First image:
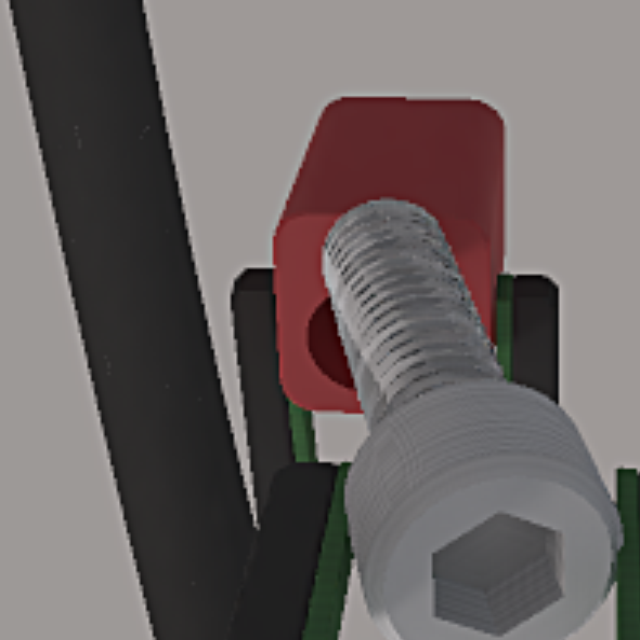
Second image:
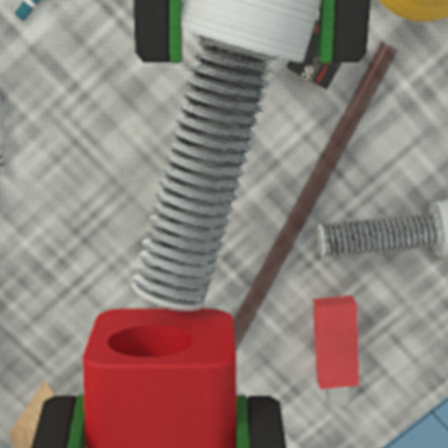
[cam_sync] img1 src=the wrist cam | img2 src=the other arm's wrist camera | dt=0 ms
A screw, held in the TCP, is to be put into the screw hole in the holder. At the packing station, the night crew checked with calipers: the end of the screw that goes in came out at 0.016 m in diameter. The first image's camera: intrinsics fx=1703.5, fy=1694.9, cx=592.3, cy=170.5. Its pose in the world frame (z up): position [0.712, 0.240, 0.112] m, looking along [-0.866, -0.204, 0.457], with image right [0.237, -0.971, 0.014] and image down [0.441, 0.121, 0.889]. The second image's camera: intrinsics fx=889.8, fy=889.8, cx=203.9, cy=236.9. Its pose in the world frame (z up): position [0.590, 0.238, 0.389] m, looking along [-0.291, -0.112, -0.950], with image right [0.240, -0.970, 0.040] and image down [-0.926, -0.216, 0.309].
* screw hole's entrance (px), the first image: (368, 340)
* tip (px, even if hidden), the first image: (382, 252)
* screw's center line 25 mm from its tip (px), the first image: (418, 350)
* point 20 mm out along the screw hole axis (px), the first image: (348, 422)
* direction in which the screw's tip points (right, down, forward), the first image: [-0.27, -0.41, 0.87]
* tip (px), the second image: (167, 296)
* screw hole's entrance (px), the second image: (150, 340)
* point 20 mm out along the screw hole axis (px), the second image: (148, 238)
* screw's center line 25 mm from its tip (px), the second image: (200, 180)
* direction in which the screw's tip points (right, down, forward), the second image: [-0.27, 0.93, 0.25]
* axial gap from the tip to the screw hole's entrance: 3.7 mm
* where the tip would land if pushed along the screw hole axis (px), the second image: (167, 313)
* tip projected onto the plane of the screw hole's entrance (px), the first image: (386, 239)

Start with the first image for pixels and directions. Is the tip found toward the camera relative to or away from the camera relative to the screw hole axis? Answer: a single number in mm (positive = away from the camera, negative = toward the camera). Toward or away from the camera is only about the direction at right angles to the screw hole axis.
-15.3

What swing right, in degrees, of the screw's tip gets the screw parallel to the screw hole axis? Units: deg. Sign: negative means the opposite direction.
15

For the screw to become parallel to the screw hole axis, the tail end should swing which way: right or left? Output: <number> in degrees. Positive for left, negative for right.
15

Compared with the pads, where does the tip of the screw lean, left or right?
left

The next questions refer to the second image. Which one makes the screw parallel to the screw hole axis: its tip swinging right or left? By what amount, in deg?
right, 16°

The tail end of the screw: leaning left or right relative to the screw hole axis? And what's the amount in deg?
right, 16°
